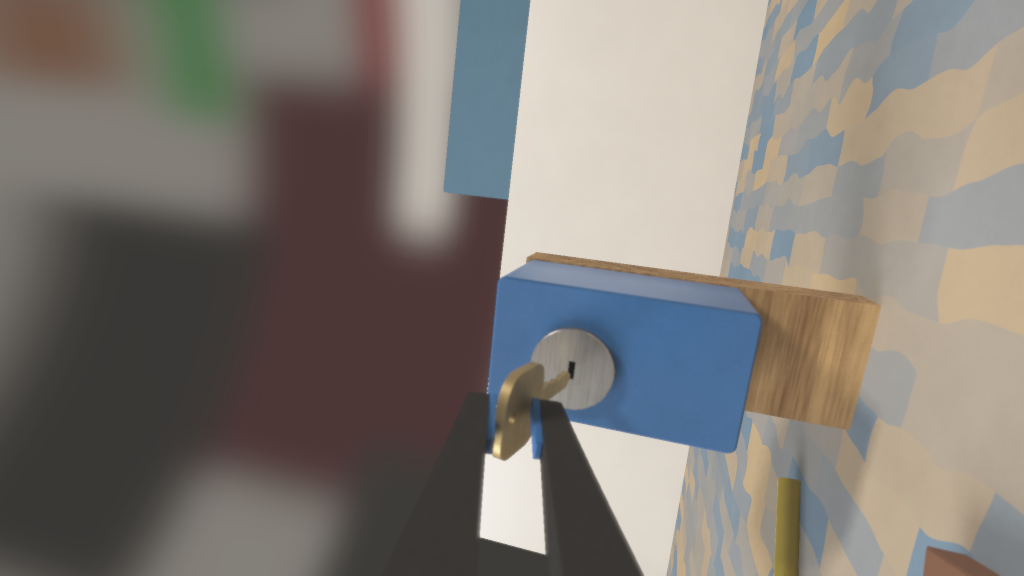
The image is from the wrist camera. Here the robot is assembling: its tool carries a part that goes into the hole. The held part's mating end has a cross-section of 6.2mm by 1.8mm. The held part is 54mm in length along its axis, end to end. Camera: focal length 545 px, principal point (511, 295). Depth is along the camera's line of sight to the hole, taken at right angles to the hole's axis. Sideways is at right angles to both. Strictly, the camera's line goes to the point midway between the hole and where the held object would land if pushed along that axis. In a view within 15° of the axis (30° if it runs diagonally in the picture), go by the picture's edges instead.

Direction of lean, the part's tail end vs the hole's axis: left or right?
left

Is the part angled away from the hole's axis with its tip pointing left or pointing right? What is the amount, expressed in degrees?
12° right

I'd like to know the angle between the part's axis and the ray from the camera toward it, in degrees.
24

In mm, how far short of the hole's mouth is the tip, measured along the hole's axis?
4.3 mm

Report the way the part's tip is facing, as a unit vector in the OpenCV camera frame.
[0.43, -0.10, 0.90]

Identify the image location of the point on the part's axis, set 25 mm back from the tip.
(540, 395)

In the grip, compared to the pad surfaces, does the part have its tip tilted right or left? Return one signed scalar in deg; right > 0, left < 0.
27

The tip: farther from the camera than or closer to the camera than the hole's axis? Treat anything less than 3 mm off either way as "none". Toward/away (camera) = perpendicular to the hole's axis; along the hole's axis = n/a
none

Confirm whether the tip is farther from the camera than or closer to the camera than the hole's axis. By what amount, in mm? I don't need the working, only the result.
1.3 mm farther

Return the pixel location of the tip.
(567, 376)

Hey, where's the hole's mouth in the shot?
(571, 370)

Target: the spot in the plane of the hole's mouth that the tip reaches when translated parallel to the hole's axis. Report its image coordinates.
(569, 372)

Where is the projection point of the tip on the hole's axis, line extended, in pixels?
(569, 374)
